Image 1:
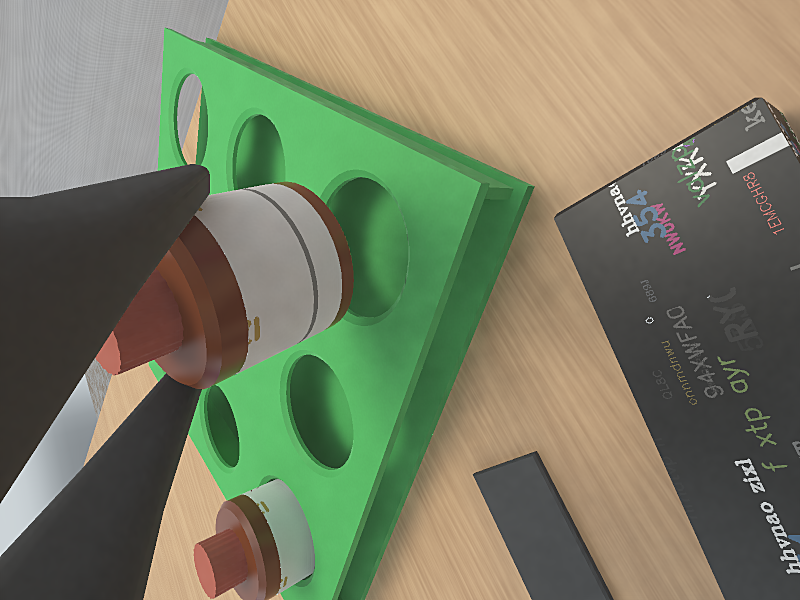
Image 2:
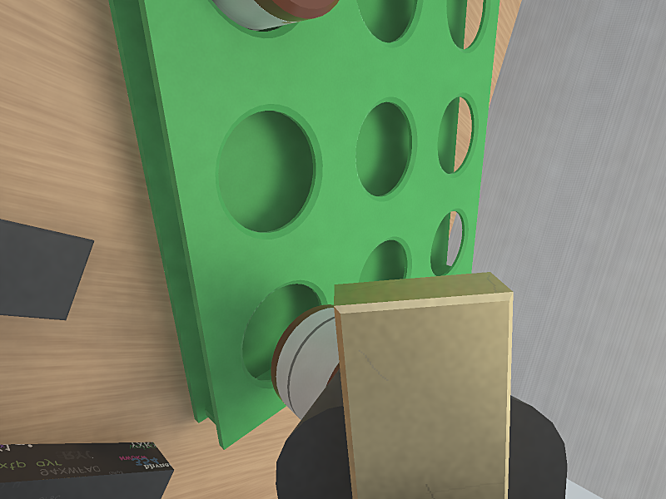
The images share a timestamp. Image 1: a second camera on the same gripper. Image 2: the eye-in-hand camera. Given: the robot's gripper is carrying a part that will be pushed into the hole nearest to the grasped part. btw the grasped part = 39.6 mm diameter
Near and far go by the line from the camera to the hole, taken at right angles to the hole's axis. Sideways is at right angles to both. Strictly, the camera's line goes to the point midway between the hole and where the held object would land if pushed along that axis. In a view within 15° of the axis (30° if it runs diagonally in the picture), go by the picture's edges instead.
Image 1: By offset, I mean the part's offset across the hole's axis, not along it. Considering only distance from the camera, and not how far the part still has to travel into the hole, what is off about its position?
It is too close to the camera
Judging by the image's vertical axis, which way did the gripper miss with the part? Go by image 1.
Down
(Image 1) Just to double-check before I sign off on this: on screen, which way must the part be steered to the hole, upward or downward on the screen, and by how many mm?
Upward, 0.8 mm
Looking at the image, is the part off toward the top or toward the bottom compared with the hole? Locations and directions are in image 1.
It's off toward the bottom of the image.
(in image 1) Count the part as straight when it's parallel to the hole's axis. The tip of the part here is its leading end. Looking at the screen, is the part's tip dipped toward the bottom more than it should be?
No
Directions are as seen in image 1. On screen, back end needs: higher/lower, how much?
Higher, 11°
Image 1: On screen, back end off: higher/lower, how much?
Lower, 11°
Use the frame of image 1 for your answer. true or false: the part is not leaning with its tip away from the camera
false
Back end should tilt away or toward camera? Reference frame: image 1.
away
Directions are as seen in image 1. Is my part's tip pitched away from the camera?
Yes.
